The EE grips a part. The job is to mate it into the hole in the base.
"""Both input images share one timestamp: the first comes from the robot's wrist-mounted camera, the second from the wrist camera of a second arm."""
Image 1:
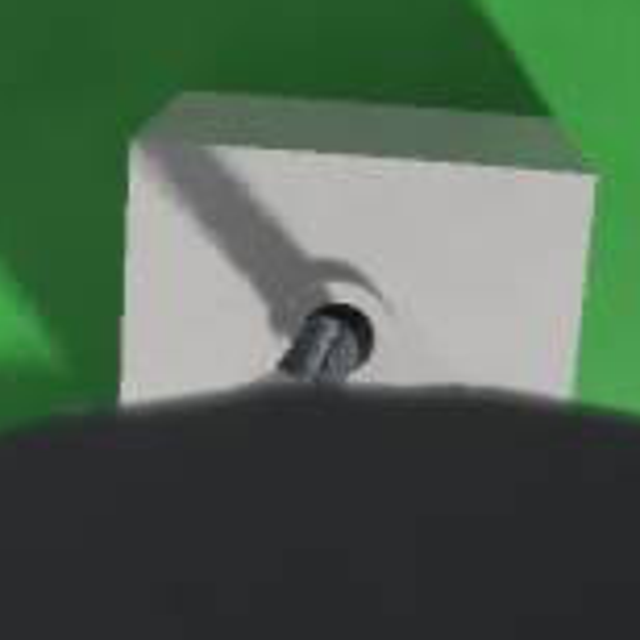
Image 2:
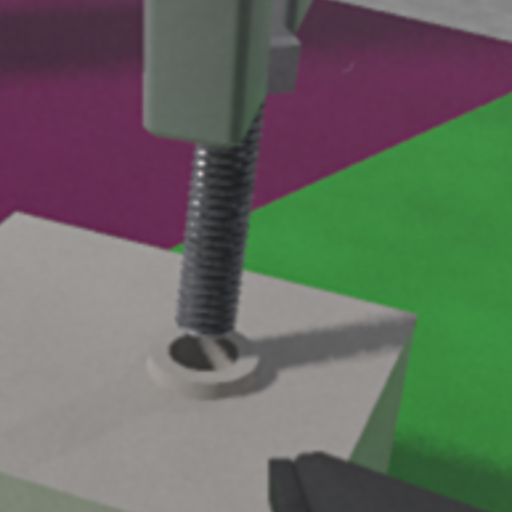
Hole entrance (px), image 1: (338, 338)
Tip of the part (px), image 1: (327, 348)
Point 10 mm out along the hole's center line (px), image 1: (334, 361)
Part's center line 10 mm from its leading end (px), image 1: (312, 372)
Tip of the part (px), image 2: (205, 326)
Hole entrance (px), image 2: (203, 351)
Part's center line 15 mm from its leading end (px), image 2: (218, 215)
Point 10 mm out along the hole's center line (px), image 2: (209, 283)
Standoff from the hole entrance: 3.0 mm
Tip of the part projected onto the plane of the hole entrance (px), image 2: (203, 346)
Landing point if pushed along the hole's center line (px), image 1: (328, 341)

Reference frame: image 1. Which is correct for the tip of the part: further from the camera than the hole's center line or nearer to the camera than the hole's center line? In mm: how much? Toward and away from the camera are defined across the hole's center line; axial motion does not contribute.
0.6 mm further

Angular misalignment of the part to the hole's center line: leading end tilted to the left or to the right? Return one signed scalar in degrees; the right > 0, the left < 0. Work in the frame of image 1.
7

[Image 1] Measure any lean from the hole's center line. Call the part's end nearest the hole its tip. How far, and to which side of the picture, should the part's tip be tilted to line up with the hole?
7° to the left
